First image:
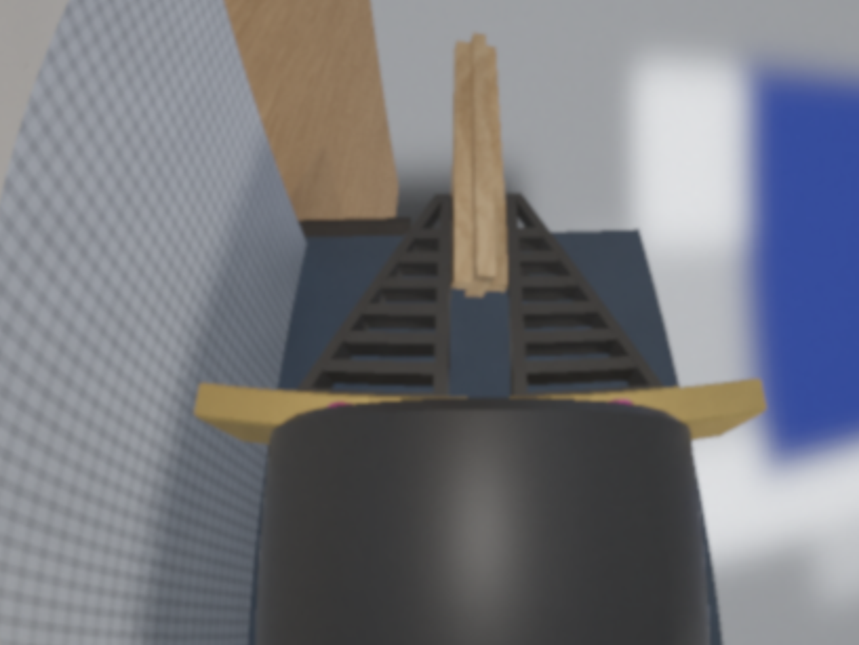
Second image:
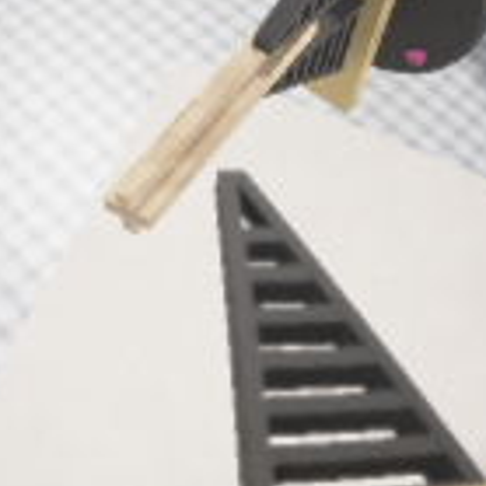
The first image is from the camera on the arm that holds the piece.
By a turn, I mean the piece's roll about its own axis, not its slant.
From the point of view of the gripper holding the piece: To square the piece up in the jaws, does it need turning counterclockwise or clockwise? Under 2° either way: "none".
counterclockwise
